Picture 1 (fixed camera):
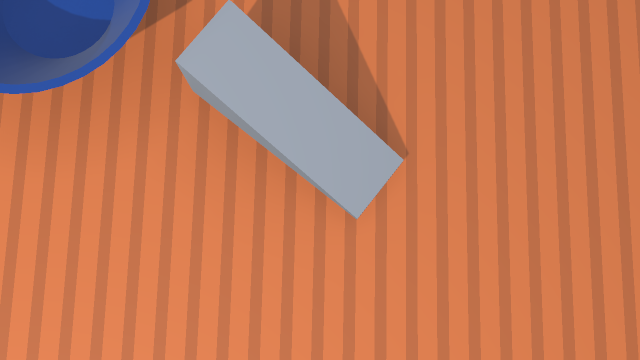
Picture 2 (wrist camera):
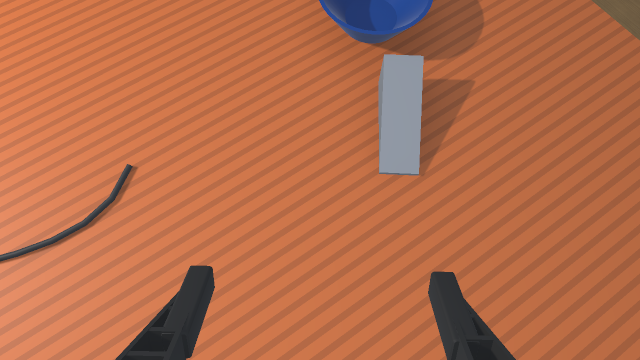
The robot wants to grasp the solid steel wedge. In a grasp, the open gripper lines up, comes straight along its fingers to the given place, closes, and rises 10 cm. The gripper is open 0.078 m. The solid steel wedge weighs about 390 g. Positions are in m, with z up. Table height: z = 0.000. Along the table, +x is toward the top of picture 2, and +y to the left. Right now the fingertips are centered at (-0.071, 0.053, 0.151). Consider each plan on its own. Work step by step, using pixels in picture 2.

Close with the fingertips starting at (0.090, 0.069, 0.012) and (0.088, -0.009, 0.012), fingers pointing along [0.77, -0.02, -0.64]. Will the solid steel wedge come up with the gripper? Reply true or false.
Open fingertips: (301, 106) and (400, 108)
Their height above the table: 0.012 m
Way in: a finger hits the solid steel wedge at (411, 120).
Answer: false

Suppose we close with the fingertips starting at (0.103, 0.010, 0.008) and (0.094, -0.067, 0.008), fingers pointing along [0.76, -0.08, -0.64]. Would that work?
Open fingertips: (373, 95) and (470, 104)
Their height above the table: 0.008 m
Way in: clear.
The fingers overlap it by 0.024 m from their tips.
Width at the pads: 0.029 m
Once gripped, the pads press on it head-on.
Weight: about 390 g
Center of mass: (399, 105)
The pads can hold that.
Answer: Yes.

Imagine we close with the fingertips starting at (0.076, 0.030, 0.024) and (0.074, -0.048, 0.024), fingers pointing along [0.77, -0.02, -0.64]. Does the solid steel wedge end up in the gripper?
Open fingertips: (352, 113) and (456, 115)
Their height above the table: 0.024 m
Way in: clear.
Between the pads: nothing. They close 0.004 m short of it.
Answer: No

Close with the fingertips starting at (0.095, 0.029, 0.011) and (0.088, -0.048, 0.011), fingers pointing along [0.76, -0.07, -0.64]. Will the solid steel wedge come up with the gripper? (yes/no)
Open fingertips: (350, 101) and (449, 108)
Their height above the table: 0.011 m
Way in: clear.
The fingers overlap it by 0.016 m from their tips.
Width at the pads: 0.030 m
Once gripped, the pads press on it head-on.
Weight: about 390 g
Center of mass: (399, 105)
The pads can hold that.
Answer: yes

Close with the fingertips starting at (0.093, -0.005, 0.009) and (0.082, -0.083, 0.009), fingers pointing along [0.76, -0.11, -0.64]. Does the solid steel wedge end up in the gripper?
Open fingertips: (394, 105) and (493, 117)
Their height above the table: 0.009 m
Way in: a finger hits the solid steel wedge at (385, 117).
Answer: No

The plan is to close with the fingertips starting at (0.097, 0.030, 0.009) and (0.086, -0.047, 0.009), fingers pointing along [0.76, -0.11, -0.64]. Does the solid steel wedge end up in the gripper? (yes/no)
Open fingertips: (349, 100) and (448, 112)
Their height above the table: 0.009 m
Way in: clear.
The fingers overlap it by 0.018 m from their tips.
Width at the pads: 0.031 m
Once gripped, the pads press on it head-on.
Weight: about 390 g
Center of mass: (399, 105)
The pads can hold that.
Answer: yes
